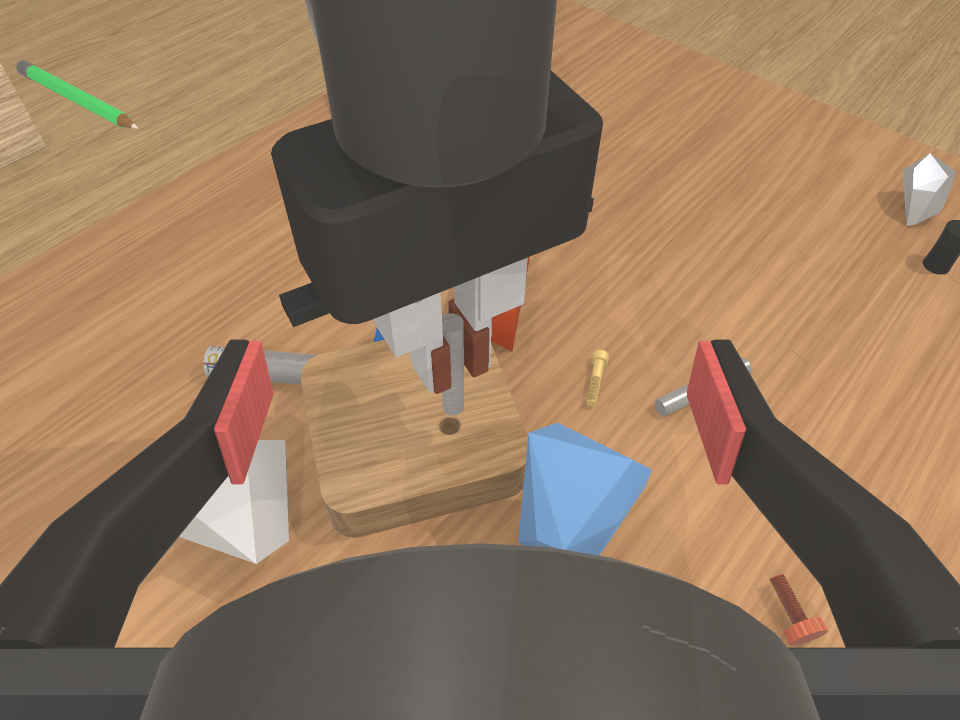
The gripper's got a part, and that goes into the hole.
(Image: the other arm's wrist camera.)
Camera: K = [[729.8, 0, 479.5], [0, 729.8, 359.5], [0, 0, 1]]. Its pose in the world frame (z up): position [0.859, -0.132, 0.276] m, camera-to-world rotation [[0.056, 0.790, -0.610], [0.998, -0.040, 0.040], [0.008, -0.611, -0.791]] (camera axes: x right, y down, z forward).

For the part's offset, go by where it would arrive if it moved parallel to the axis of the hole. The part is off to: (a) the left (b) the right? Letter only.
b
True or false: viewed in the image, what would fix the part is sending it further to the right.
False
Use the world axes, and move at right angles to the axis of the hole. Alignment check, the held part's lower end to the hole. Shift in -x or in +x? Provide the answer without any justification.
-x
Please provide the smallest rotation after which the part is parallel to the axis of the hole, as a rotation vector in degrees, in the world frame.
[0, 0, 0]
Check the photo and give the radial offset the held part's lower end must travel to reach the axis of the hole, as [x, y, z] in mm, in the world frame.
[-4.3, -1.9, 0.0]
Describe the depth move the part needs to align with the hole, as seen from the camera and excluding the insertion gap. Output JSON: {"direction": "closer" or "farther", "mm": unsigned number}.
{"direction": "farther", "mm": 4}
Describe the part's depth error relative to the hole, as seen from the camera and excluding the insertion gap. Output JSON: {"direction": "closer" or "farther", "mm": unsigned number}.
{"direction": "closer", "mm": 4}
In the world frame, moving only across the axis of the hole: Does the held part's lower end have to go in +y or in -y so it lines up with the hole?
-y
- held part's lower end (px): [453, 406]
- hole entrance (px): [449, 425]
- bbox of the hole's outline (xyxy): [439, 416, 459, 433]
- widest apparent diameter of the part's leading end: 21 px
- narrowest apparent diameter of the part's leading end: 18 px
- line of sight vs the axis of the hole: 33°
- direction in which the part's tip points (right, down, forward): [-0.01, 0.61, 0.79]
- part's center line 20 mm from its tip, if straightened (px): [452, 375]
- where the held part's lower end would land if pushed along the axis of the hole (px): [454, 433]
